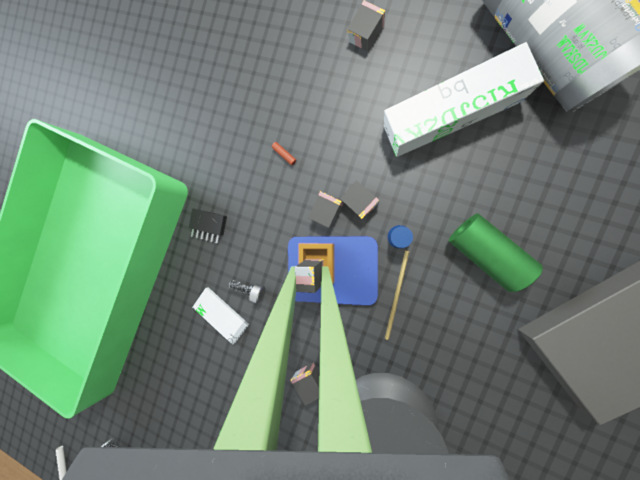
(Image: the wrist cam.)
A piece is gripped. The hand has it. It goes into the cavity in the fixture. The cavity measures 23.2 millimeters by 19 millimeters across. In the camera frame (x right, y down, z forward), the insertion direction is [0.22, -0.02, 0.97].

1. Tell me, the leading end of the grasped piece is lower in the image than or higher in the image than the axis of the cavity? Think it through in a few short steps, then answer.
Leading end at (315, 270), cavity at (315, 263)
Gap along the axis ≈ 2.0 mm
Pushed straight in, it lands at (315, 270)
Its miss has a component of 6.9 px toward the bottom of the picture
Scale that way ≈ 1.32 px/mm
Offset = 6.9 / 1.32 = 5.2 mm
=> Lower
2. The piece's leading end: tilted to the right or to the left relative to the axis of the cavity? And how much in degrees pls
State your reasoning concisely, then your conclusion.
Leading end at (315, 270)
20 mm back along its center line: (305, 279)
If it were straight, that would be at (308, 274)
The difference has a component of 2.7 px to the left
At about 1.43 px/mm, that's 2.7 / 1.43 = 1.9 mm
Its rear end leans asin(1.9 / 20) = 5° that way, so its leading end points to the right
=> 5° right
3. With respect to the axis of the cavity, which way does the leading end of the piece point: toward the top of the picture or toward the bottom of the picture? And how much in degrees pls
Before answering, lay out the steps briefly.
Leading end at (315, 270)
20 mm back along its center line: (305, 279)
If it were straight, that would be at (308, 274)
The difference has a component of 4.3 px toward the bottom of the picture
At about 1.47 px/mm, that's 4.3 / 1.47 = 2.9 mm
Its rear end leans asin(2.9 / 20) = 8° that way, so its leading end points toward the top of the picture
=> 8° up
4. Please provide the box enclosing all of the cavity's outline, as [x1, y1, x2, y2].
[302, 248, 327, 279]
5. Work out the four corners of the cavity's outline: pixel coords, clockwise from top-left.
(302, 248), (327, 248), (327, 279), (303, 278)
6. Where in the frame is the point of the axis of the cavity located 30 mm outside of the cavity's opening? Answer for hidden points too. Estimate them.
(304, 268)
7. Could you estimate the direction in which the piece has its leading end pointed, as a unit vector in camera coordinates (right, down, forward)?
[0.31, -0.17, 0.94]
